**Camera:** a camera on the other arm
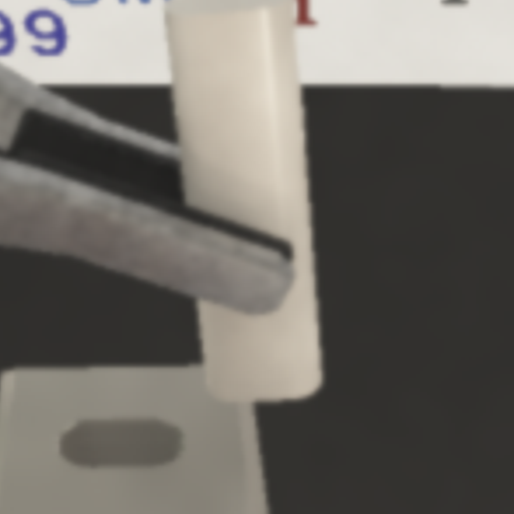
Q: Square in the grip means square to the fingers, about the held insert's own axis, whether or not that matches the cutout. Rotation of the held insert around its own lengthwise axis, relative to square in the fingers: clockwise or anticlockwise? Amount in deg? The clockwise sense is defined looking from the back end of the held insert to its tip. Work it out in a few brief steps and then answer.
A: Across its tip, its midline runs from (208, 385) to (320, 377)
Square in the fingers, that would run from (208, 387) to (320, 375)
So it's rolled about 3° clockwise
Final answer: 3° clockwise

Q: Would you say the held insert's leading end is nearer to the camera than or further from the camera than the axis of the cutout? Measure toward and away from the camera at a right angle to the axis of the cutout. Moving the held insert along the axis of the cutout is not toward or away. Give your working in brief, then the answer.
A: Tip at (264, 381), cutout at (120, 442)
Gap along the axis ≈ 4.8 mm
Pushed straight in, it lands at (262, 423)
Its miss has a component of 20.2 px further from the camera
Scale that way ≈ 6.9 px/mm
Offset = 20.2 / 6.9 = 2.9 mm
Final answer: further

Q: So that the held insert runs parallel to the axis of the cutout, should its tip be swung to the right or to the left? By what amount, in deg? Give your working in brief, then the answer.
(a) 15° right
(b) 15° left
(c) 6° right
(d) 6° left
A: Tip at (264, 381)
30 mm back along its center line: (236, 88)
If it were straight, that would be at (272, 85)
The difference has a component of 36.2 px to the left
At about 12.03 px/mm, that's 36.2 / 12.03 = 3.0 mm
Its back end leans asin(3.0 / 30) = 6° that way, so its tip points to the right
Final answer: d
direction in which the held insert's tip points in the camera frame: [0.12, 0.90, 0.41]
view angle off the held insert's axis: 53°
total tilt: 6°
